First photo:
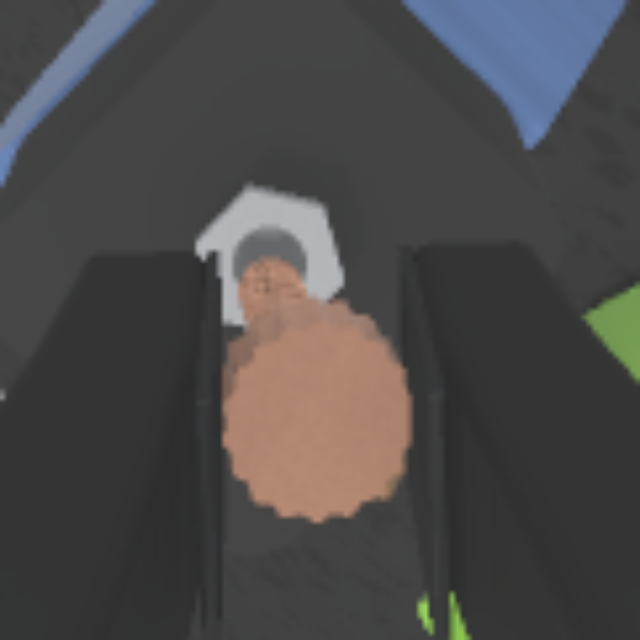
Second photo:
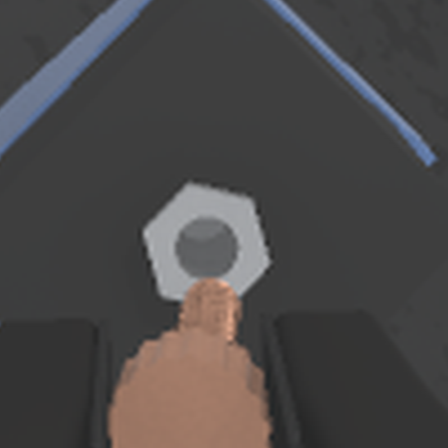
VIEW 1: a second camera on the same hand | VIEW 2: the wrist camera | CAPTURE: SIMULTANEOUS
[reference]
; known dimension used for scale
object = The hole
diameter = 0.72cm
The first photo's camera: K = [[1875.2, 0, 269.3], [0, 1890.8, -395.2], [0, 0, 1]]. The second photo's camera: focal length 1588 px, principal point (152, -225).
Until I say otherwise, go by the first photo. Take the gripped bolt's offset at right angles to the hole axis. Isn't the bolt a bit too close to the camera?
Yes
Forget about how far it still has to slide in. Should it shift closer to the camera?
No
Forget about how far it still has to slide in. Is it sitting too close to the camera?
Yes
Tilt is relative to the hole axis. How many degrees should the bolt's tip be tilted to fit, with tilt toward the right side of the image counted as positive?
6.6°
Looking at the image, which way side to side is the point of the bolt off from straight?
Left
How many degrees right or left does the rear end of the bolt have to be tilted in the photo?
6.6° left.
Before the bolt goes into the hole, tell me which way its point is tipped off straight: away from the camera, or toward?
Away
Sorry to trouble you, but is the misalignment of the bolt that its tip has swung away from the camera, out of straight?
Yes
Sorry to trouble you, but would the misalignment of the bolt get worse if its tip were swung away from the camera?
Yes
